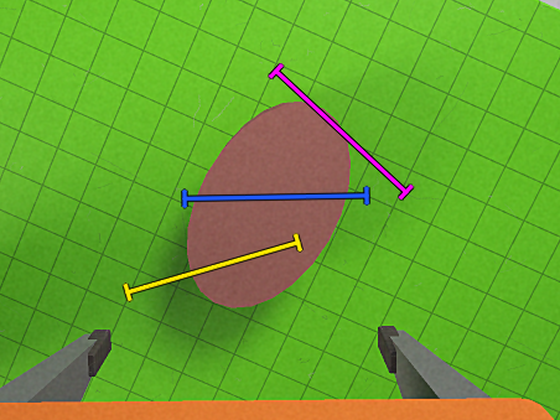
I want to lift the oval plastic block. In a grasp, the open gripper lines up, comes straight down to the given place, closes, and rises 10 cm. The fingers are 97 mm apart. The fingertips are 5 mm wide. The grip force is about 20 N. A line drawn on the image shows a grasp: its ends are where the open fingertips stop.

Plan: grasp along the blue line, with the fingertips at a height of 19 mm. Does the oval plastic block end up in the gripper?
Yes.
